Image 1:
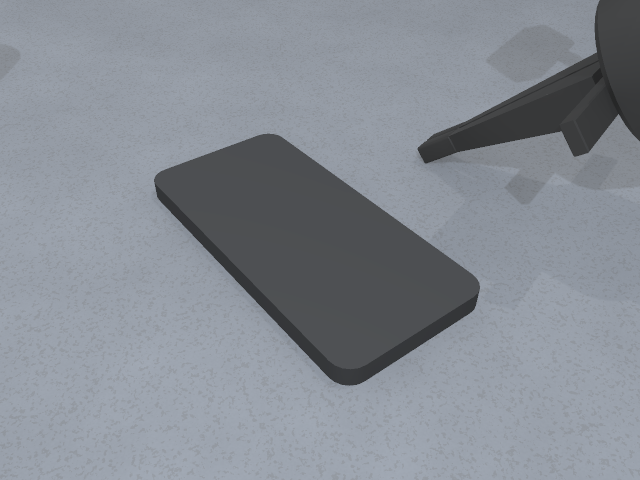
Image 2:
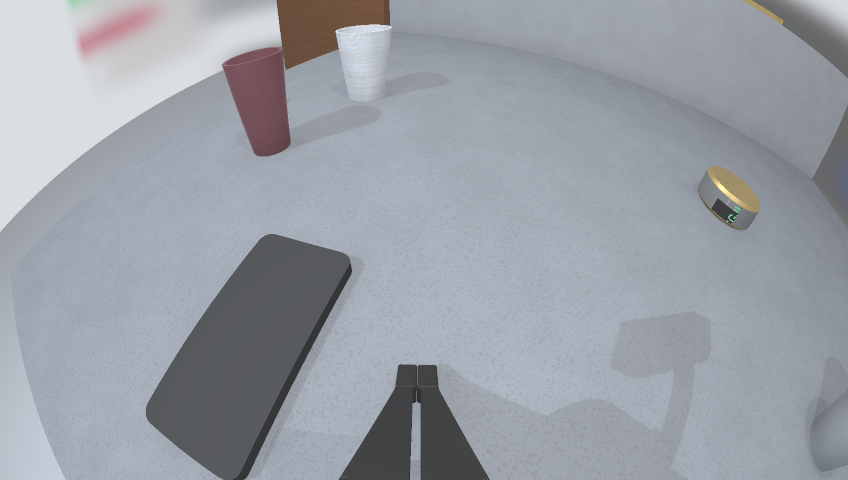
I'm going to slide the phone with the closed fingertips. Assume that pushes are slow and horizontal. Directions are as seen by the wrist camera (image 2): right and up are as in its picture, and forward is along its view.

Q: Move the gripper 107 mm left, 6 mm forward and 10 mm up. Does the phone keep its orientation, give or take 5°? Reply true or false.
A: true
